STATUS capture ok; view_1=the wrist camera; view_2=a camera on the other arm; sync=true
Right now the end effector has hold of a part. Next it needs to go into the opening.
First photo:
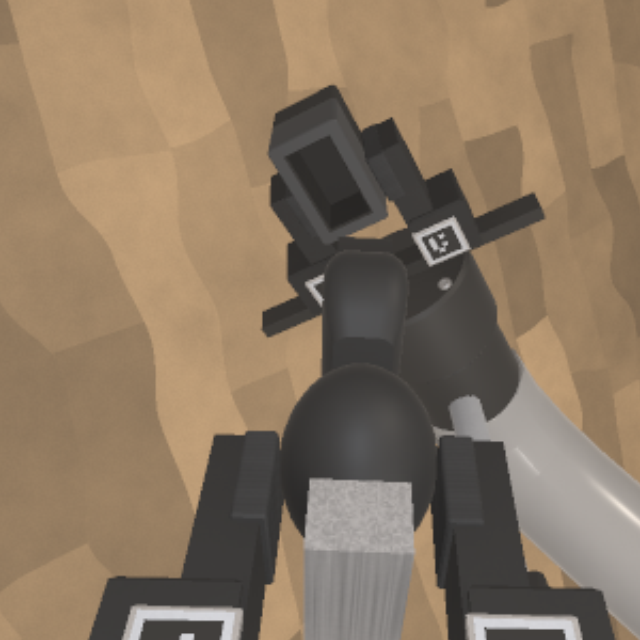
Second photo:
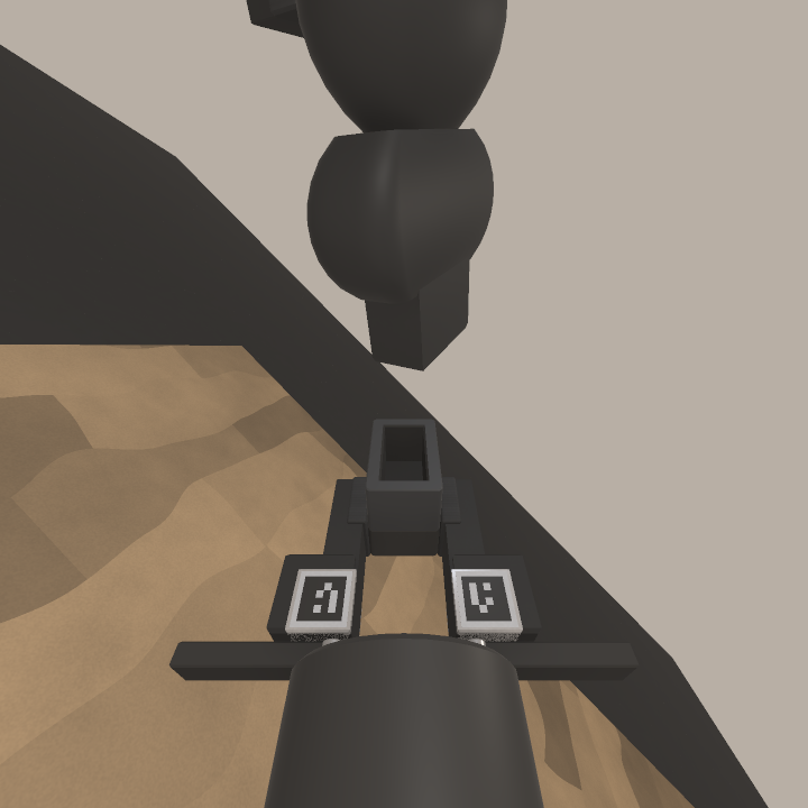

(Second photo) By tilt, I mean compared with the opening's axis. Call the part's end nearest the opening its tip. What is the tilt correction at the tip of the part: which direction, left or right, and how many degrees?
Left, 4.2°
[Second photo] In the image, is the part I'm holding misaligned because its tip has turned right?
Yes
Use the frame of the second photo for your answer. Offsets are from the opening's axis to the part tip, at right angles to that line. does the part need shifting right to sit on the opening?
no
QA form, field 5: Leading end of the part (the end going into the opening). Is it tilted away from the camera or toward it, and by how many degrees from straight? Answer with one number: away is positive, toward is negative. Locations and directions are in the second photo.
2.1°
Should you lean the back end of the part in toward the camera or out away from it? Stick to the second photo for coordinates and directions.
away
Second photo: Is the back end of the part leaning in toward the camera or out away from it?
toward
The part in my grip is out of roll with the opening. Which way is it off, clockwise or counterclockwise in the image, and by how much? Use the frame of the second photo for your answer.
Clockwise, by 29.3°.
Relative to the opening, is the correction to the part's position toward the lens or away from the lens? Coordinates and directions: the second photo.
Away from the lens
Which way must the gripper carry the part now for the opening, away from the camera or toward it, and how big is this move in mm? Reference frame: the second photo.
Away from the camera, 9.8 mm.
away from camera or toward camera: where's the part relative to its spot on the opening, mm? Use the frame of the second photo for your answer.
toward camera, 9.8 mm
